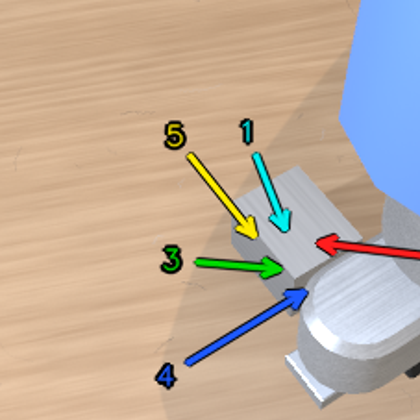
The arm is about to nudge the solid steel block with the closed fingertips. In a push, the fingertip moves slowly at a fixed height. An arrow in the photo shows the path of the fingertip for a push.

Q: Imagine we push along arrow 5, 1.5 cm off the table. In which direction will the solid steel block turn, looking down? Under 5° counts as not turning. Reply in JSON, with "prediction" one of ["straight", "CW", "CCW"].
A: {"prediction": "CCW"}
